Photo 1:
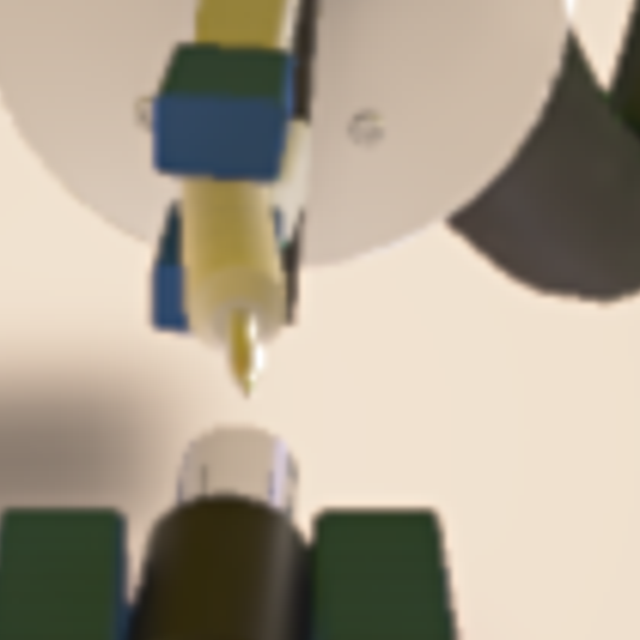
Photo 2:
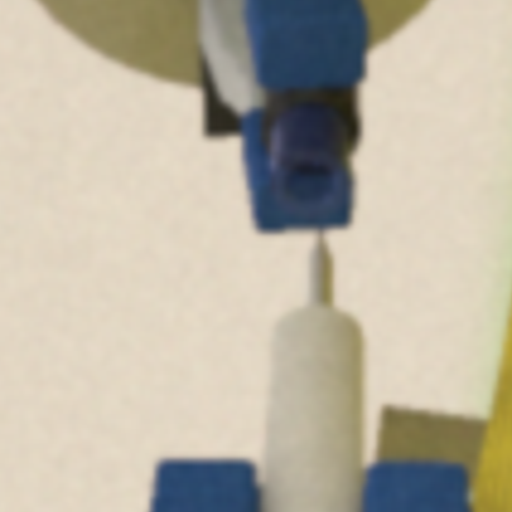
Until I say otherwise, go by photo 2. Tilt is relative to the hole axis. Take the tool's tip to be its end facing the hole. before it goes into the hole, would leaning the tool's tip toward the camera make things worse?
yes

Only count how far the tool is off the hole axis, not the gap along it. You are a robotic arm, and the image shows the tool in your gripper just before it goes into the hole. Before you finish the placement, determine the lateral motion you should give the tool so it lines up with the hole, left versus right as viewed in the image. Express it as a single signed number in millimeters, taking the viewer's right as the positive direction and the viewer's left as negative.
-1.3 mm

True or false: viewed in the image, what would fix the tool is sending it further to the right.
False

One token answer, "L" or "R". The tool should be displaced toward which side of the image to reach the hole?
L
